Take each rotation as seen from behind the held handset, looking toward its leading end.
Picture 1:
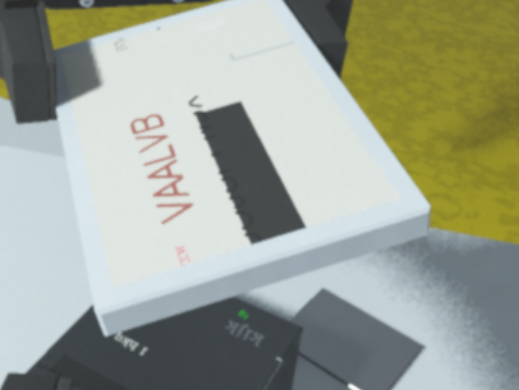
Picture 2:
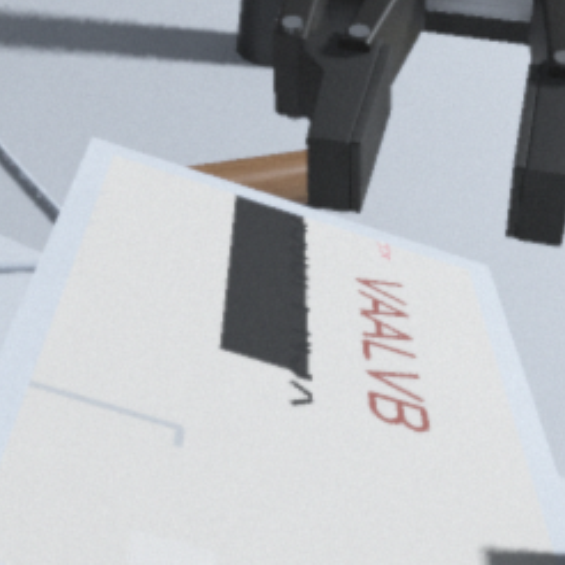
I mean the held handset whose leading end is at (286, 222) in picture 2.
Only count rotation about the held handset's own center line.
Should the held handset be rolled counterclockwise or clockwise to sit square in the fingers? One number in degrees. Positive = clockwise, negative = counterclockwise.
-14
